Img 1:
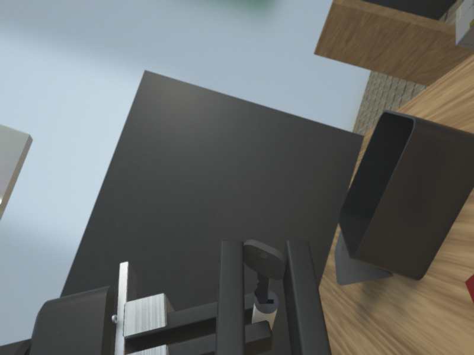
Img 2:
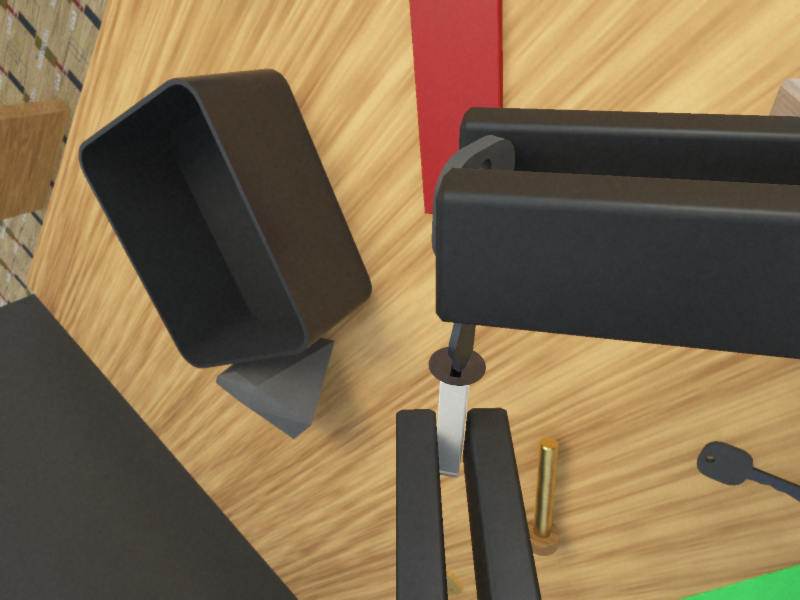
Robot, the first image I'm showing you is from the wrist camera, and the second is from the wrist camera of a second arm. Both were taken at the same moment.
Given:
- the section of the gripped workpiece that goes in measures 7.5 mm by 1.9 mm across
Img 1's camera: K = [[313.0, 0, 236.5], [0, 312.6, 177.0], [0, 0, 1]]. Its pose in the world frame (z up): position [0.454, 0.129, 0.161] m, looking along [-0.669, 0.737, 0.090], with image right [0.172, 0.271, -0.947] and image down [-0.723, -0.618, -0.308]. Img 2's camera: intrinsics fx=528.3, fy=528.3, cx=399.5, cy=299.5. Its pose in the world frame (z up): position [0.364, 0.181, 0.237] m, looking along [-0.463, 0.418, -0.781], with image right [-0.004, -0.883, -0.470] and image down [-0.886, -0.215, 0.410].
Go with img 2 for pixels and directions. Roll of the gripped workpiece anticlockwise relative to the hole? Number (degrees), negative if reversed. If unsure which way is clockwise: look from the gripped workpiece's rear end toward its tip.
-29
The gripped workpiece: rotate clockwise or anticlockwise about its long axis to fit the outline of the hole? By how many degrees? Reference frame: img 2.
29° anticlockwise
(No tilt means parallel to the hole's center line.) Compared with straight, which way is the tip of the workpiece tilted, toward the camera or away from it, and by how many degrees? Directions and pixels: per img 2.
Away from the camera, 2°
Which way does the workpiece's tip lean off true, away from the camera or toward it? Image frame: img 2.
Away
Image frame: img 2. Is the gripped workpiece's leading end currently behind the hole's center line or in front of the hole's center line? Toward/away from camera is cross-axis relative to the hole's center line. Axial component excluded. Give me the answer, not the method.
in front
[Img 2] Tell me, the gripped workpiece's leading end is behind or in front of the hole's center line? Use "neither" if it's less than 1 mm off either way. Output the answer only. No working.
in front
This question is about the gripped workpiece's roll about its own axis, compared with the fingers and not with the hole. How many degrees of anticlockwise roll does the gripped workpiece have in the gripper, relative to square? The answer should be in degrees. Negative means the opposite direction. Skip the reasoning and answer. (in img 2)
-29
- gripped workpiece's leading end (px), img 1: [260, 300]
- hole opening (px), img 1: [266, 301]
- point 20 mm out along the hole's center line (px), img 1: [269, 284]
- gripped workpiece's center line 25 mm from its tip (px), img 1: [262, 278]
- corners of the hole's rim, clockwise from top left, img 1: [258, 299], [273, 299], [274, 303], [259, 303]
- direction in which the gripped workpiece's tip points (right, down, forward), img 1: [0.02, 0.71, 0.71]
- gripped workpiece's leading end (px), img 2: [459, 367]
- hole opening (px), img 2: [457, 365]
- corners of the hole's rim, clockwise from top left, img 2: [453, 353], [464, 354], [460, 377], [449, 376]
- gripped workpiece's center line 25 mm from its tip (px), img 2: [467, 278]
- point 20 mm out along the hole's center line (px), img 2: [463, 296]
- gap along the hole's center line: 2.5 mm
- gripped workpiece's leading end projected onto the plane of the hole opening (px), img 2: [458, 375]
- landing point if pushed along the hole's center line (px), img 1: [260, 302]
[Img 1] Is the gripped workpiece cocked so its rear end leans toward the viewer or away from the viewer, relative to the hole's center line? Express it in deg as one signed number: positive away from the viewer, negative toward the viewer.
-1
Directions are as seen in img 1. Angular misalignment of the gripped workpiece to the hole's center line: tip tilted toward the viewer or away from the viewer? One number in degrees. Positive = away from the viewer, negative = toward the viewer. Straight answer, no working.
+1
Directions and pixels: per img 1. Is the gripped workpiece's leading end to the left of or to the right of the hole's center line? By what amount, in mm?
3.2 mm left
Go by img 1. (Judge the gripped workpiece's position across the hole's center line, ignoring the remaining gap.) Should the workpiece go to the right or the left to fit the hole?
It should go to the right.
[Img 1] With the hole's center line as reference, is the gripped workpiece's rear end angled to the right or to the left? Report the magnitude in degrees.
2° left
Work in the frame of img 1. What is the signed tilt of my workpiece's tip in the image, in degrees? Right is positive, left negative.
2°
